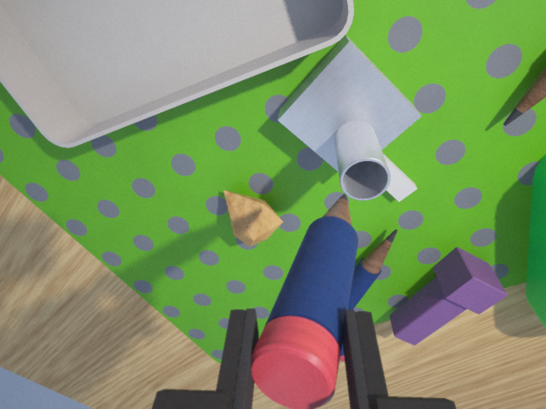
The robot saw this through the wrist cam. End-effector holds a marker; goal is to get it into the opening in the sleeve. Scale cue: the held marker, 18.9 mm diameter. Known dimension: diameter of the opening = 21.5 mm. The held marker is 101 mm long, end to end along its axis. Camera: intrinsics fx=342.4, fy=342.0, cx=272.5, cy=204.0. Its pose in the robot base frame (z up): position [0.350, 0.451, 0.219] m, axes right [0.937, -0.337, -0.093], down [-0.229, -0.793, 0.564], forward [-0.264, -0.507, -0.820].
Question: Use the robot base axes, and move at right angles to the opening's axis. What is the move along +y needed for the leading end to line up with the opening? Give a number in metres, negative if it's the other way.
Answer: -0.002

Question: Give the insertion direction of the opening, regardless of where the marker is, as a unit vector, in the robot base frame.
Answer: [0.00, 0.00, -1.00]

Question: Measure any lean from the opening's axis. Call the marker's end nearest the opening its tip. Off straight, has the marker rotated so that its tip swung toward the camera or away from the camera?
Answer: Away from the camera

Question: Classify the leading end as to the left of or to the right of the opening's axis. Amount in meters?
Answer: left, 0.011 m

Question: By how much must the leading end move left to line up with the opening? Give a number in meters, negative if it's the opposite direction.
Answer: -0.011

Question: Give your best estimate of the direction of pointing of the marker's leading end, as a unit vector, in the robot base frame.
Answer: [0.14, -0.21, -0.97]

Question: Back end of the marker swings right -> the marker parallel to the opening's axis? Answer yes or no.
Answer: yes

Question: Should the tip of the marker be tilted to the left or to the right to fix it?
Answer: The tip should be tilted to the left.
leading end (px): [344, 195]
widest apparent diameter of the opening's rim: 45 px
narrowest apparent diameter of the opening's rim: 37 px
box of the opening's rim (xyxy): [342, 160, 387, 198]
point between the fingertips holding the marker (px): [299, 322]
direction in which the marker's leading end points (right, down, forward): [0.29, -0.41, 0.86]
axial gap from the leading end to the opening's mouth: 0.012 m
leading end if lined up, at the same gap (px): [368, 194]
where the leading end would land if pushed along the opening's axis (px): [342, 181]
